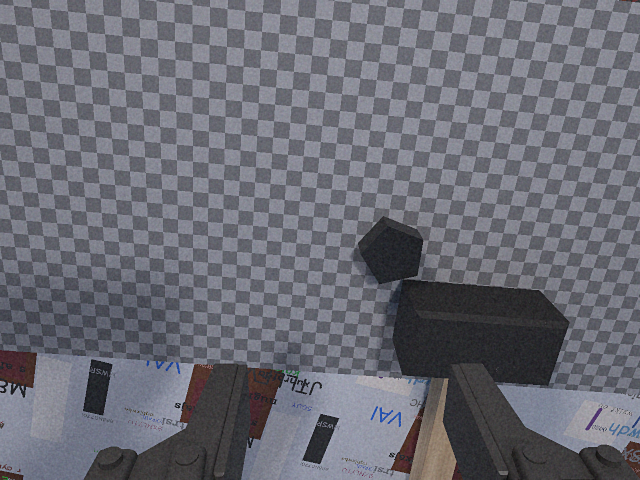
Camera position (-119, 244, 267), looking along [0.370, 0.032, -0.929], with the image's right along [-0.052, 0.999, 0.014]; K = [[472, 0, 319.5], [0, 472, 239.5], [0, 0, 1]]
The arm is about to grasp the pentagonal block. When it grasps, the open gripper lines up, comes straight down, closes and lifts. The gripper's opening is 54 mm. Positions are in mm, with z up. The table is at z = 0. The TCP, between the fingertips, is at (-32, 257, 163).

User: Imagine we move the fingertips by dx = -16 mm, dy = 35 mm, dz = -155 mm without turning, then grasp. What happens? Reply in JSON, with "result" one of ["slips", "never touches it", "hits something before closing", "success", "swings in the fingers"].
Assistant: {"result": "never touches it"}

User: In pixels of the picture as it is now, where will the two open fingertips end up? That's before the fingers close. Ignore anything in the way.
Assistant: (345, 189) and (439, 189)

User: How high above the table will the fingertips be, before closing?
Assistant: 8 mm
